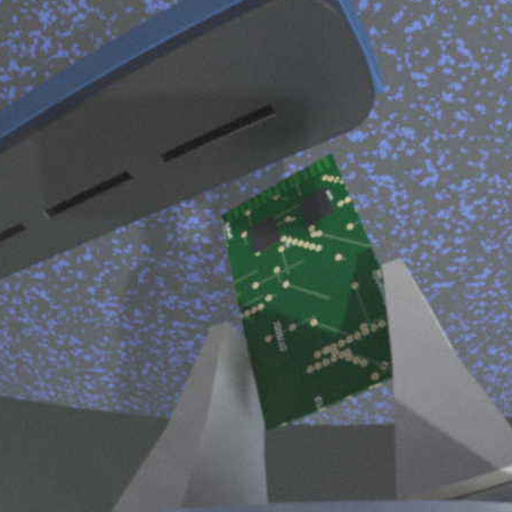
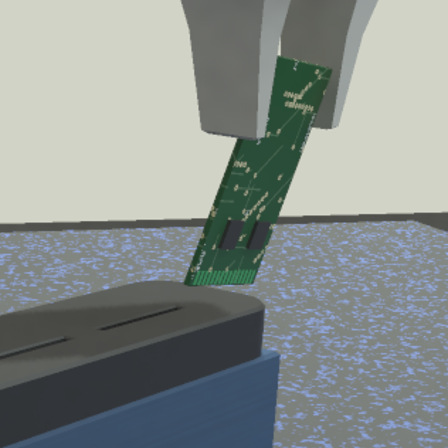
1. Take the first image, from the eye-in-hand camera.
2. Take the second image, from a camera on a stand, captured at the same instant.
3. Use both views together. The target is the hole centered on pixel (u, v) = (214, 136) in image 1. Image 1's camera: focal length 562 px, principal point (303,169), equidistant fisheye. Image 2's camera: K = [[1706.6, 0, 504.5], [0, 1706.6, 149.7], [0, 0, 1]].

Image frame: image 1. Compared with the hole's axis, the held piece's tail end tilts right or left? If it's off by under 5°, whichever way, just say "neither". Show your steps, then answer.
Tip at (276,185)
50 mm back along its center line: (329,362)
If it were straight, that would be at (267,350)
The difference has a component of 66.9 px right
At about 5.28 px/mm, that's 66.9 / 5.28 = 12.7 mm
Its tail end leans asin(12.7 / 50) = 15° that way, so its tip points left
Answer: right
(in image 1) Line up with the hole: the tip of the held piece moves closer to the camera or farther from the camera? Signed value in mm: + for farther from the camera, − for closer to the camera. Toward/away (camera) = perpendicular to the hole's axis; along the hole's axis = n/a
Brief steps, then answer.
Image 1: tip at (276,185), hole at (214,136)
Image 2: tip at (219,284), hole at (140,317)
Let g be the gap along the axis, d the offset away from image 1's camera, and s the offset to the right in image 1
s ≈ 17.2 mm
In image 1 it looks 8.4 mm out along the axis: 0.54 g + 0.83 d - 0.09 s = 8.4
In image 2 it looks 9.0 mm out along the axis: 0.97 g - 0.22 d + 0.08 s = 9.0
Solving: g = 9.2 mm, d = 6.0 mm
Answer: -6.0
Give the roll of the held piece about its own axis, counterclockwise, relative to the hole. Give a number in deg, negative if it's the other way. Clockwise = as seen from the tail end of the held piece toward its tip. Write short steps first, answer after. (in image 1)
Across its tip, its midline runs from (222,216) to (332,154)
Matched to the hole, that would run from (220,214) to (333,155)
So it's rolled about 2° counterclockwise
Answer: 2
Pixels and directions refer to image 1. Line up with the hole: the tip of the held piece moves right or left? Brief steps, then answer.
Tip at (276,185), hole at (214,136)
Gap along the axis ≈ 9.3 mm
Pushed straight in, it lands at (277,164)
Its miss has a component of 66.4 px right
Scale that way ≈ 3.86 px/mm
Offset = 66.4 / 3.86 = 17.2 mm
Answer: left
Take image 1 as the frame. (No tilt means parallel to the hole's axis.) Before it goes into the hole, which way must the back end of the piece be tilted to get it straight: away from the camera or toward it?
The back end must be tilted 5° toward the camera.
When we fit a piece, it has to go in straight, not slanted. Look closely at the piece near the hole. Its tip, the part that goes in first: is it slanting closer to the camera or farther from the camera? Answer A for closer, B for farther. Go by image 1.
A
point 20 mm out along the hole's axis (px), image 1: (203,182)
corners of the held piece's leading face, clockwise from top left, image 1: (220,214), (331,152), (333,156), (223,217)
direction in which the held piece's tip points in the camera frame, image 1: [-0.24, -0.66, 0.71]
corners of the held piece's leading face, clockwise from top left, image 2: (183,284), (247,282), (252,284), (188,286)
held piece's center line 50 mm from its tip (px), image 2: (290,94)
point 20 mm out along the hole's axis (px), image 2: (146,236)
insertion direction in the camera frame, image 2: [-0.10, 0.99, 0.12]
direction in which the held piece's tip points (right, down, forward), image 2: [-0.36, 0.93, 0.07]
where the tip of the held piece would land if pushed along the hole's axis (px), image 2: (216,321)
